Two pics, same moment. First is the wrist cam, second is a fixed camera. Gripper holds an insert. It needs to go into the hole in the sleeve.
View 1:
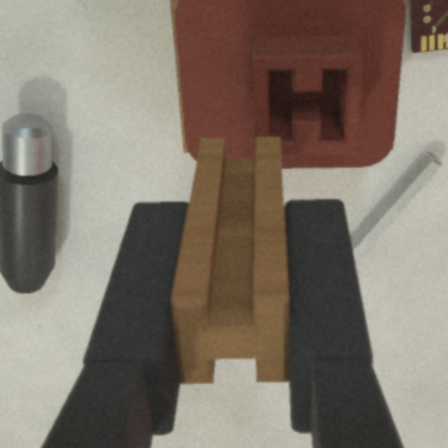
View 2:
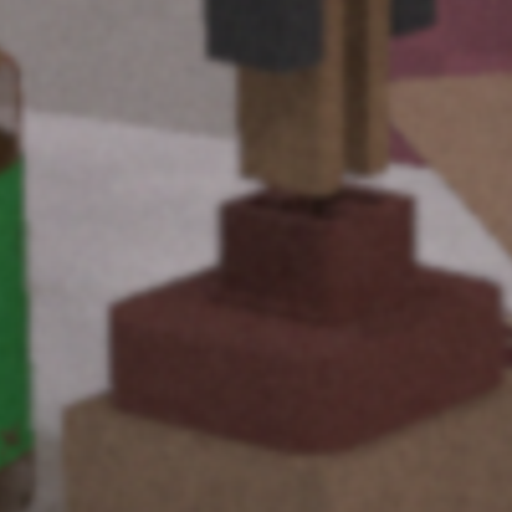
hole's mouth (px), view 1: x=307, y=107
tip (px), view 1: x=242, y=170
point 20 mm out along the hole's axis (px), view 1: x=314, y=161
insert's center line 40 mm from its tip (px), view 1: x=233, y=334
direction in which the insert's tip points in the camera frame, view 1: [-0.01, -0.50, 0.87]
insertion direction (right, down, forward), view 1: [0.00, -0.49, 0.87]
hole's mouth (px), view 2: x=317, y=199
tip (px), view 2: x=313, y=177
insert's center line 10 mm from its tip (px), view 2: x=312, y=98
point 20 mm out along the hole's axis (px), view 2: x=315, y=43
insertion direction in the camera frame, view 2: [-0.01, 0.93, 0.37]
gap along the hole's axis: 6.8 mm
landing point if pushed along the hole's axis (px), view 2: x=313, y=230
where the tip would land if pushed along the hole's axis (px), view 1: x=243, y=152
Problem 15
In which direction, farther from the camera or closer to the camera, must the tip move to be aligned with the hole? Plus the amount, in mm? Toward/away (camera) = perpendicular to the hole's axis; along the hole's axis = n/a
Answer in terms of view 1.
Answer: closer, 8.4 mm
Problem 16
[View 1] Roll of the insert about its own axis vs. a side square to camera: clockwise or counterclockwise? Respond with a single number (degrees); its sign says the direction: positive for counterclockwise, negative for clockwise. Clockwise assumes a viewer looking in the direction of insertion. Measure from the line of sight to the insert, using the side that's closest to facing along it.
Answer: 5
